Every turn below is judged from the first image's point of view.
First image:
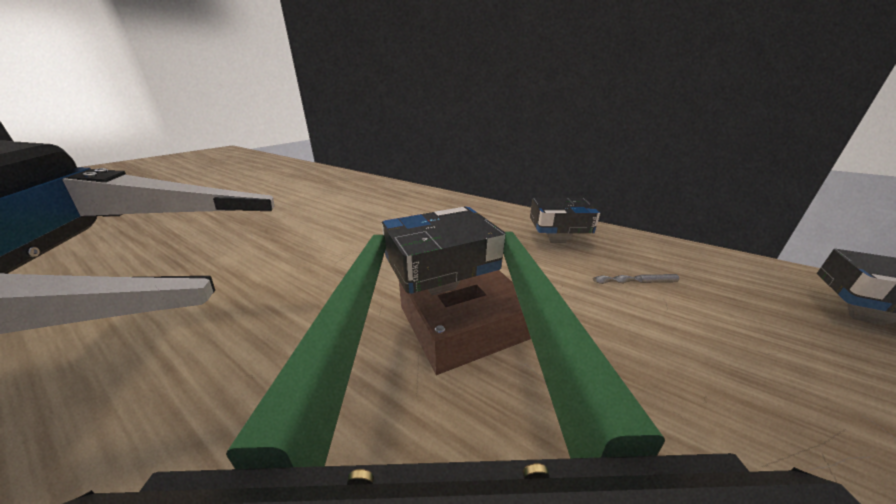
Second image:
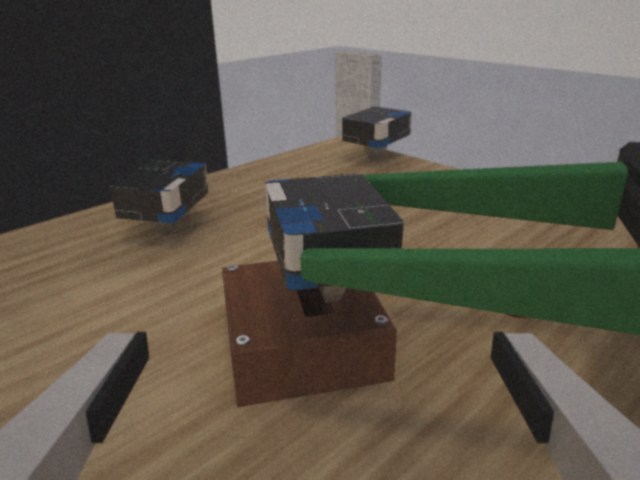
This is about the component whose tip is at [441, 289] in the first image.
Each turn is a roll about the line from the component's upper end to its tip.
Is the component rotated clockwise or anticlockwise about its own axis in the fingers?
Anticlockwise
